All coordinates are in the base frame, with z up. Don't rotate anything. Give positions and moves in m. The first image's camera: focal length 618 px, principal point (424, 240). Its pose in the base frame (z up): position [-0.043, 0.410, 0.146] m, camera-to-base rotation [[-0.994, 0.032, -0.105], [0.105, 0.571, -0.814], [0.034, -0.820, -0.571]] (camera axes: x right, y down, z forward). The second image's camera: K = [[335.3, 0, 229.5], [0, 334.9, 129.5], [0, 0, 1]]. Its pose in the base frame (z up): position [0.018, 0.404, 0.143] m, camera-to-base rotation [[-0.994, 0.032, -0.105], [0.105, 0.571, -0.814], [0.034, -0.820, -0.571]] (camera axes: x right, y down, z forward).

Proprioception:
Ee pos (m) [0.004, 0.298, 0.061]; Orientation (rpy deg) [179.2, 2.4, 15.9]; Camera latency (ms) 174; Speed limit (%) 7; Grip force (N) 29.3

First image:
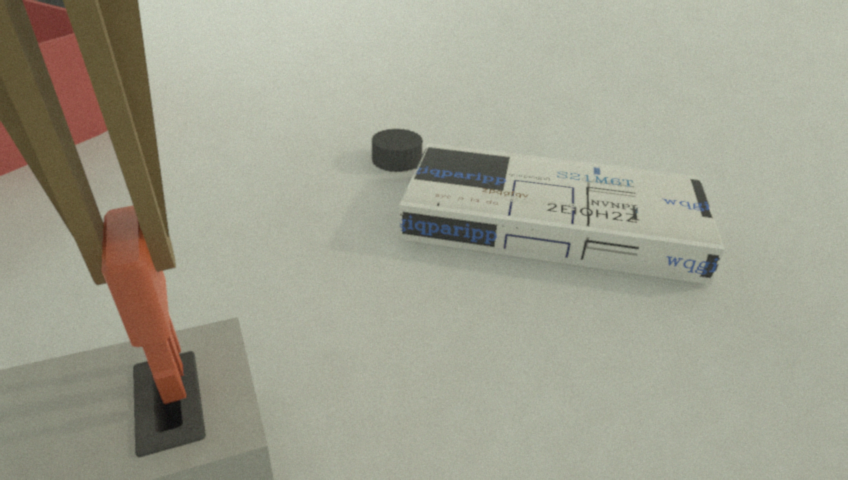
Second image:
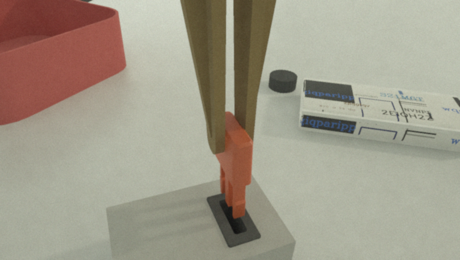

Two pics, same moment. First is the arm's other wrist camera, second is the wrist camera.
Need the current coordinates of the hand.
[0.004, 0.298, 0.061]
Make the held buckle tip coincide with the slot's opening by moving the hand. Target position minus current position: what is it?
[0.000, 0.006, -0.002]
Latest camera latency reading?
174 ms
